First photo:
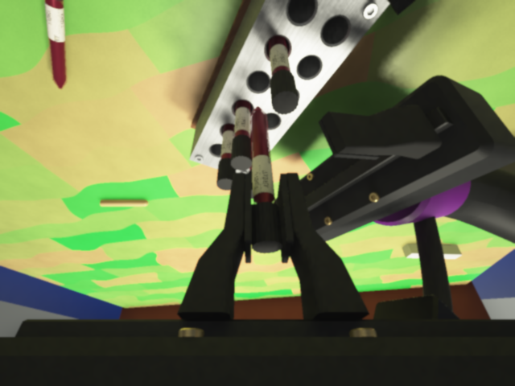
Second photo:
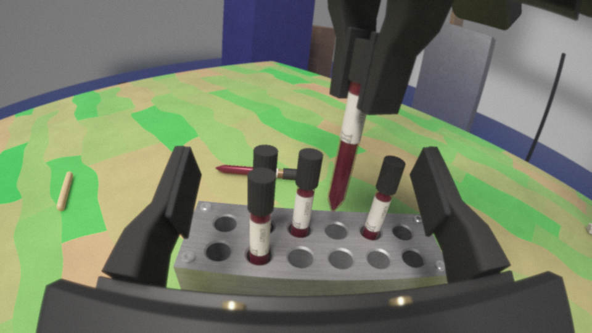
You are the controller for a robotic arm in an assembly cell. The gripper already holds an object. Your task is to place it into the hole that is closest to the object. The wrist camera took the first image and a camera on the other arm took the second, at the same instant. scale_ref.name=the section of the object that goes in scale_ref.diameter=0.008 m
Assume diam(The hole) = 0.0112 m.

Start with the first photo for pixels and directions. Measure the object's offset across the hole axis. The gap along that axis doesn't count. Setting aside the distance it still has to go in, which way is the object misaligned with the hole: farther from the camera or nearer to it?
Farther

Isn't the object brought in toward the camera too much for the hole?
No

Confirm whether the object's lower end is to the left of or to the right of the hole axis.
Left

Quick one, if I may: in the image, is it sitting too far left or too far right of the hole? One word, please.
left

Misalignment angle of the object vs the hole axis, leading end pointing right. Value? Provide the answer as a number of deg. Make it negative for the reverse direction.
-1

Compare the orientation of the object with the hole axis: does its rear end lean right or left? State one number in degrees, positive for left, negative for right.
-1

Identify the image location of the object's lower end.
(257, 107)

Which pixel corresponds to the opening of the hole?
(258, 82)

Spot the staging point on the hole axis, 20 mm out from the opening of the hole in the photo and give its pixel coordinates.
(259, 106)

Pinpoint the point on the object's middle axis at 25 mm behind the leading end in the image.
(260, 142)

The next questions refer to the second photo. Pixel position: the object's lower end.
(332, 210)

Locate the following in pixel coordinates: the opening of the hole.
(336, 230)

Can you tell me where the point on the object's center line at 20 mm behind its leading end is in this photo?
(341, 174)

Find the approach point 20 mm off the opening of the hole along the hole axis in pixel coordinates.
(344, 198)

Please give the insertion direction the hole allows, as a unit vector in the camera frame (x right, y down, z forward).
[-0.09, 0.85, 0.52]

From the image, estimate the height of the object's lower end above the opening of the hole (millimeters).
14.1 mm

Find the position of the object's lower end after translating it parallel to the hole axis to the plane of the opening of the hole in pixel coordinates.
(327, 232)

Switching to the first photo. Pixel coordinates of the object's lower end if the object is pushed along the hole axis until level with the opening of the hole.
(257, 91)

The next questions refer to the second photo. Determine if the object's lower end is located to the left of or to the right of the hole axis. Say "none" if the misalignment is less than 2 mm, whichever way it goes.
Left
